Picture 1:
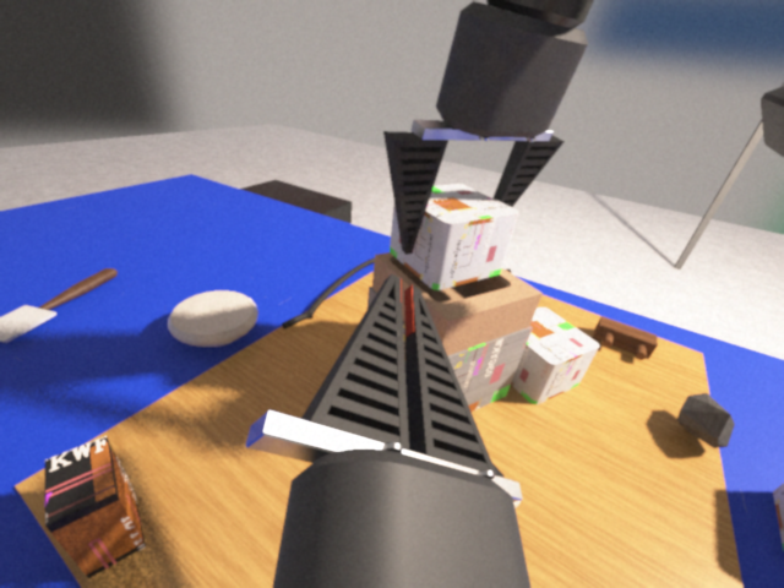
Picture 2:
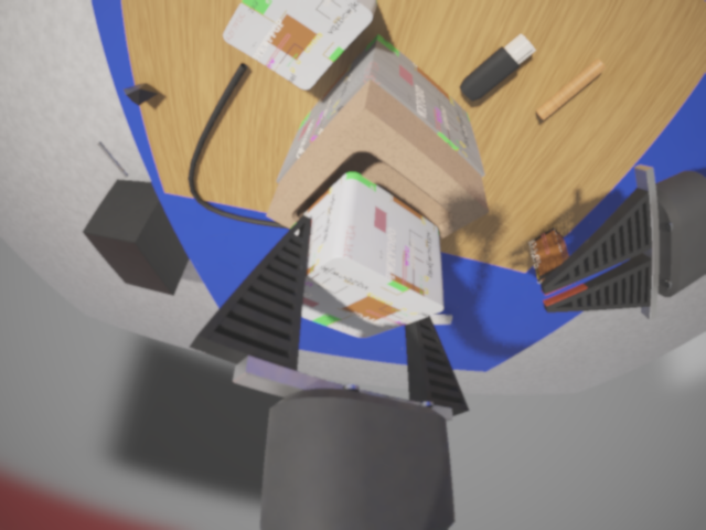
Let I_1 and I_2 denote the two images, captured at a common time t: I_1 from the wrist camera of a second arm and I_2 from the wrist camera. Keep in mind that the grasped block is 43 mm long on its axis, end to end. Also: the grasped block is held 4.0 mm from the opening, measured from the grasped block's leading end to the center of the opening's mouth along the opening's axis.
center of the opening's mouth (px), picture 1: (449, 271)
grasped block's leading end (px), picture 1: (443, 261)
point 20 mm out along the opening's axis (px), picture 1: (454, 244)
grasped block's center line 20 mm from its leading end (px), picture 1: (448, 235)
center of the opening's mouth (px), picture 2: (370, 218)
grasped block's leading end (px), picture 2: (361, 230)
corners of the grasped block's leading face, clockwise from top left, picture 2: (286, 231), (351, 168), (442, 230), (368, 272)
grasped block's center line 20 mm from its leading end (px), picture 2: (358, 263)
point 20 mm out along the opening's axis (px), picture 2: (367, 249)
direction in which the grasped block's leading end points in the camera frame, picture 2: [0.10, -0.83, 0.55]
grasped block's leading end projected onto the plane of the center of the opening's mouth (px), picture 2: (362, 224)
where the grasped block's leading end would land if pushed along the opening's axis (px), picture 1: (442, 266)
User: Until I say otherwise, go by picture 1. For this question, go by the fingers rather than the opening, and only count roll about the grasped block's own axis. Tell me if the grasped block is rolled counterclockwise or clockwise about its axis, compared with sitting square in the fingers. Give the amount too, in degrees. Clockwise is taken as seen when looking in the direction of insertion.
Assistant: 0°
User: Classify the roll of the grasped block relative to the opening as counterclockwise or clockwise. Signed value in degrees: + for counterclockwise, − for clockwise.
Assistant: 0
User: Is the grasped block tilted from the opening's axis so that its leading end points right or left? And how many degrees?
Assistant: right, 1°
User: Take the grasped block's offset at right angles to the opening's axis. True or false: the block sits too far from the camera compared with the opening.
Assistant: True
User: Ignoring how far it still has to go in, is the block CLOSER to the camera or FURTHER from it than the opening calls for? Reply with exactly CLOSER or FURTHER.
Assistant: FURTHER
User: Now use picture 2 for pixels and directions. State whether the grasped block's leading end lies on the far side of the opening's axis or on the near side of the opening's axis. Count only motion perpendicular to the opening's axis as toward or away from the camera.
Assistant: far side
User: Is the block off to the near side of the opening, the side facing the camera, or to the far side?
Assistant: far
